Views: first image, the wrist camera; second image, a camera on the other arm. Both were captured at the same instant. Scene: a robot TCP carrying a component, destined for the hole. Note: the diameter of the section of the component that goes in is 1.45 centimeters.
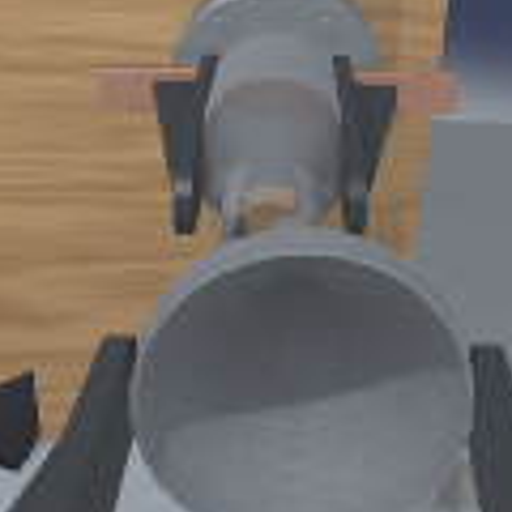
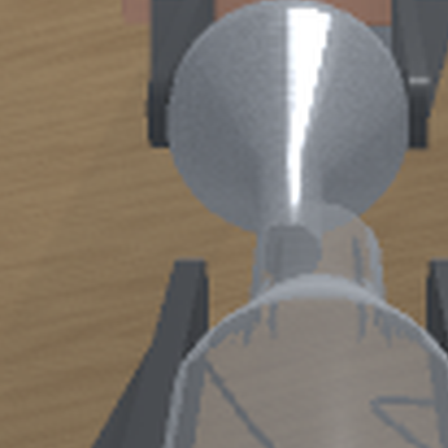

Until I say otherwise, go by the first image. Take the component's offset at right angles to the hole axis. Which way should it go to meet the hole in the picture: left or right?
Left
